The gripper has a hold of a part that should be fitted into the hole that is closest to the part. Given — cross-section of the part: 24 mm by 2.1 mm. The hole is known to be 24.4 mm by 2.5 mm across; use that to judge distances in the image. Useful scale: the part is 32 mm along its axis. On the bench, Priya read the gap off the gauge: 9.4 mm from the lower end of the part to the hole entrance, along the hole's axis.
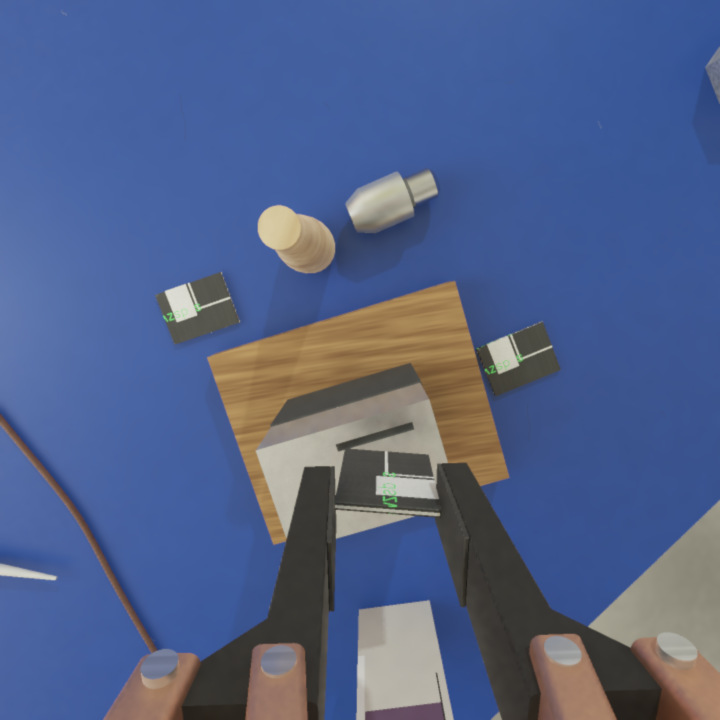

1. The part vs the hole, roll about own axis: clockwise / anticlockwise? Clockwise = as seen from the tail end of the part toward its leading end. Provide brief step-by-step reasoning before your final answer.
Across its leading end, its midline runs from (344, 451) to (428, 457)
Matched to the hole, that would run from (346, 465) to (427, 443)
So it's rolled about 21° clockwise
=> Clockwise
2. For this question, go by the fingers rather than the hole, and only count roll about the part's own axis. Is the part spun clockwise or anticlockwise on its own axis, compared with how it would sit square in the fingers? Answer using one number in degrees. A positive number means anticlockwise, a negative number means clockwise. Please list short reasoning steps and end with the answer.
Across its leading end, its midline runs from (344, 451) to (428, 457)
Square in the fingers, that would run from (344, 454) to (428, 454)
So it's rolled about 4° clockwise
=> -4
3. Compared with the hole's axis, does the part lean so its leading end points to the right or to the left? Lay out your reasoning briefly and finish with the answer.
Leading end at (386, 454)
30 mm back along its center line: (387, 505)
If it were straight, that would be at (391, 498)
The difference has a component of 5.2 px to the left
At about 4.38 px/mm, that's 5.2 / 4.38 = 1.2 mm
Its tail end leans asin(1.2 / 30) = 2° that way, so its leading end points to the right
=> Right
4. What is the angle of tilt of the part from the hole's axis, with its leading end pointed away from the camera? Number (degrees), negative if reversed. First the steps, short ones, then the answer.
If it were straight, the part would be seen about 19° from end-on
It's seen about 23° from end-on
Its tail end leans 23 - 19 = 4° further from the camera, so its leading end points nearer to the camera
=> -4
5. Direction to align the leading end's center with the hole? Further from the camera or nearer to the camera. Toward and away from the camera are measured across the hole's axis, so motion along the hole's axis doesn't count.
Nearer
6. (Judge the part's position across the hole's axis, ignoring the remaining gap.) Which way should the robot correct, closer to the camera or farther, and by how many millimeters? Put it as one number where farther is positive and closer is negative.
-2.6 mm
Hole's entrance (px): (374, 436)
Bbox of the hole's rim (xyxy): [335, 421, 414, 451]
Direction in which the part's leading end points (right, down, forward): [0.04, -0.21, 0.98]
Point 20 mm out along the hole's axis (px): (376, 459)
